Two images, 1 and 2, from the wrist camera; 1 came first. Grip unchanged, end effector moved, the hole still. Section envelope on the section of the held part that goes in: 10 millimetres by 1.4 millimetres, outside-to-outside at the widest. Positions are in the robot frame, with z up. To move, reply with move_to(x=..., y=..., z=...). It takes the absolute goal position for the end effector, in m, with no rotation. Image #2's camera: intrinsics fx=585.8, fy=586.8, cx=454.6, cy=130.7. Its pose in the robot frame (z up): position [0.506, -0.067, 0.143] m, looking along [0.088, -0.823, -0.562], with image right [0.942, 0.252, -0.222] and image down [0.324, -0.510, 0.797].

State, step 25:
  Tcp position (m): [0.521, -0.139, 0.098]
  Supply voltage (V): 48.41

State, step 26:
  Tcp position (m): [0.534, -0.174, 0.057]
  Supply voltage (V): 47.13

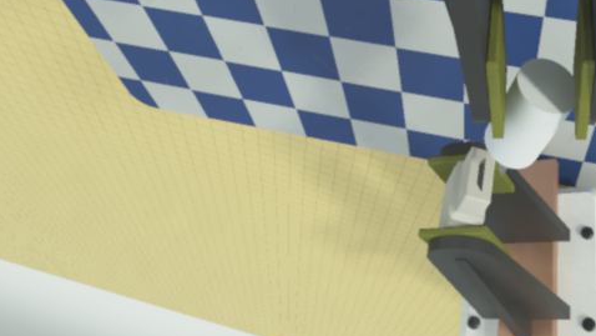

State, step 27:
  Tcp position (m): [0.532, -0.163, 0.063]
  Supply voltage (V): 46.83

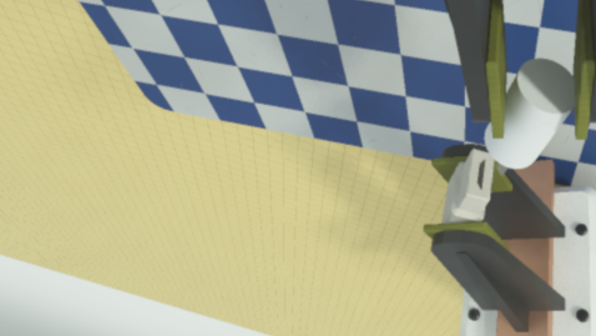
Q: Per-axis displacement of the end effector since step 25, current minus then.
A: [0.011, -0.024, -0.035]
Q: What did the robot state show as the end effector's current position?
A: [0.532, -0.163, 0.063]
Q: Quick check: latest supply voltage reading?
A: 46.83 V
